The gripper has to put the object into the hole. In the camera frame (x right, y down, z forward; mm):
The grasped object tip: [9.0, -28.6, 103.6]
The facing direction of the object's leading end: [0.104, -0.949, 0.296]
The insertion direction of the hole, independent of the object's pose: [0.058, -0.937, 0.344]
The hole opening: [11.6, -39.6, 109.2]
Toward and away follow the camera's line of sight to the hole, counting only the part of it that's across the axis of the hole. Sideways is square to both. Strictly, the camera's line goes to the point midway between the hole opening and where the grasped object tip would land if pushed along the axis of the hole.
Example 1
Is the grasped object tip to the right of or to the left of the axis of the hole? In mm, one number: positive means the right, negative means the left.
-2
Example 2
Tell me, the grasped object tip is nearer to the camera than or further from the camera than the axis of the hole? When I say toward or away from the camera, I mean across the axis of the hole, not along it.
nearer
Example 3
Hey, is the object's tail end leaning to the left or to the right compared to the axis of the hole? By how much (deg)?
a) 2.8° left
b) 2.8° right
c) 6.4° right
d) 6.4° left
a
